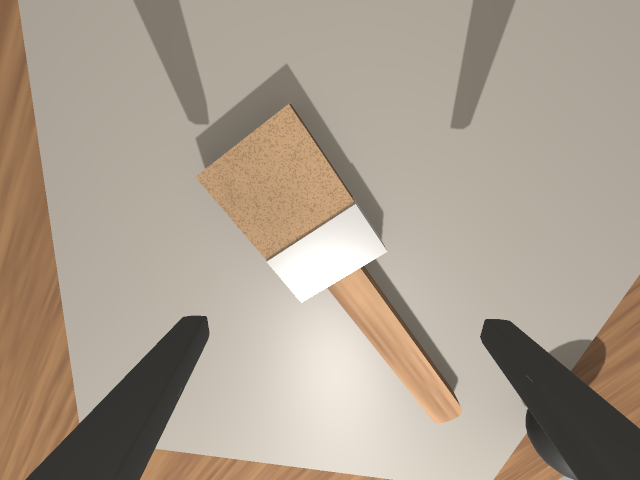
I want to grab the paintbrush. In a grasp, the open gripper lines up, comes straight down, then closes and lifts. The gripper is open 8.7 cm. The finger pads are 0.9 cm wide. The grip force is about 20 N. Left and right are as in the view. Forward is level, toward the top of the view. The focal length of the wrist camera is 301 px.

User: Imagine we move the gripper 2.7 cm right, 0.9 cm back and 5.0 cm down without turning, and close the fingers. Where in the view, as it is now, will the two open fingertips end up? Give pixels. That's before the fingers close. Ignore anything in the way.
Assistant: [303, 273] and [483, 276]

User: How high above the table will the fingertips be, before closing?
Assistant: 0.4 cm

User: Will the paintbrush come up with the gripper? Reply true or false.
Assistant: false

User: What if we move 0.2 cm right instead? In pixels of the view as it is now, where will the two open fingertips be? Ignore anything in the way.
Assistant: [216, 325] and [490, 328]

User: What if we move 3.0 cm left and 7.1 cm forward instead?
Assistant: [29, 71] and [414, 78]

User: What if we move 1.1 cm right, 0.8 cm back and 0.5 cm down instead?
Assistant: [248, 335] and [500, 338]

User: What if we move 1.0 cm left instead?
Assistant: [175, 325] and [449, 328]
